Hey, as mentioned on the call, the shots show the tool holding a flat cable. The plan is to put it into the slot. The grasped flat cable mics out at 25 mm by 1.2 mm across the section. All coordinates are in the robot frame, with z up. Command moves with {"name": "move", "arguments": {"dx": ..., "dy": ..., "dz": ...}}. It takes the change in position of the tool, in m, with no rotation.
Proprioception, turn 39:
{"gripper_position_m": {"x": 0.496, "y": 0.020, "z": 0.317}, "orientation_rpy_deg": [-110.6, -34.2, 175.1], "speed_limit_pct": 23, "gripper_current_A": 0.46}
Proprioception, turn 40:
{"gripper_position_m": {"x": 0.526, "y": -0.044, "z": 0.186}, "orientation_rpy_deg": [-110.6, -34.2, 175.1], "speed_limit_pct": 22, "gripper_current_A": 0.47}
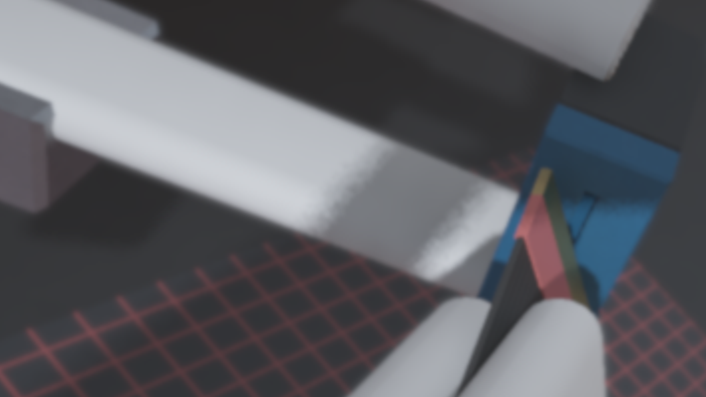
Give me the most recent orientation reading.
[-110.6, -34.2, 175.1]

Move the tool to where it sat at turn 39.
{"name": "move", "arguments": {"dx": -0.030, "dy": 0.064, "dz": 0.131}}
